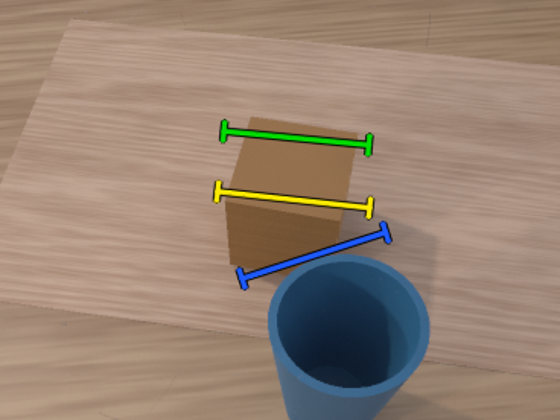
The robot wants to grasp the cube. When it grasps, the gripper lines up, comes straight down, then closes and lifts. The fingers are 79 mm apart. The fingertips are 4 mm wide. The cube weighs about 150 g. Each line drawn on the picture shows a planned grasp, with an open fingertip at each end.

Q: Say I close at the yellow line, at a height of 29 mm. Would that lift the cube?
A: Yes
